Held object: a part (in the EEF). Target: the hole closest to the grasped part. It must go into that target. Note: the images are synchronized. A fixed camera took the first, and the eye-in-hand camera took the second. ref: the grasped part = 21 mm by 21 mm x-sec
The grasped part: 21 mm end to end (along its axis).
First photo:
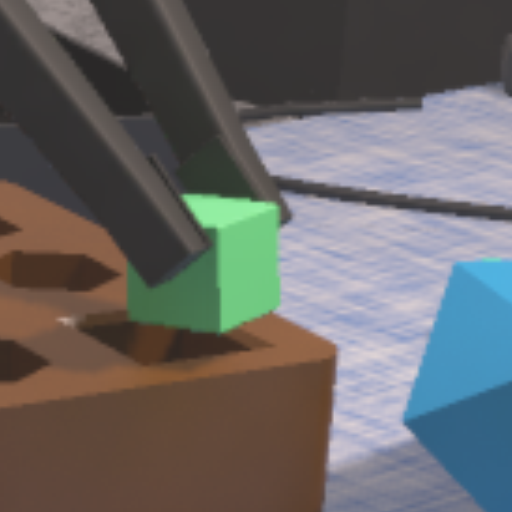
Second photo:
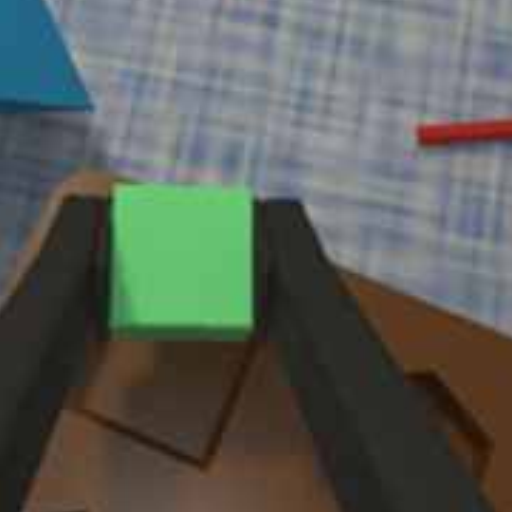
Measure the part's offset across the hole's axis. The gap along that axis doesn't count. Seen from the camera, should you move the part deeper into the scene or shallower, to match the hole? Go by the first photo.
Deeper

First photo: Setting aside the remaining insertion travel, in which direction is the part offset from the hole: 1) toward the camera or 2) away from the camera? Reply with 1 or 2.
1

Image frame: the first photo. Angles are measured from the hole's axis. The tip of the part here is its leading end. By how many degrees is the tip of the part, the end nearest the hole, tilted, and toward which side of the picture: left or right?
6° to the right

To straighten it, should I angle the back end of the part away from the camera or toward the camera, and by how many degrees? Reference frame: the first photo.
Toward the camera, 3 degrees

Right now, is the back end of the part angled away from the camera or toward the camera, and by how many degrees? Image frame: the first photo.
Away from the camera, 3 degrees

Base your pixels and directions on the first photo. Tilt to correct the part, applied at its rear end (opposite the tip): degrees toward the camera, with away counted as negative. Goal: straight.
3°

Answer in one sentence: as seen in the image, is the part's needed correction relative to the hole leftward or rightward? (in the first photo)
Its needed correction is leftward.

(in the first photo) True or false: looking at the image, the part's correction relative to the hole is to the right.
False
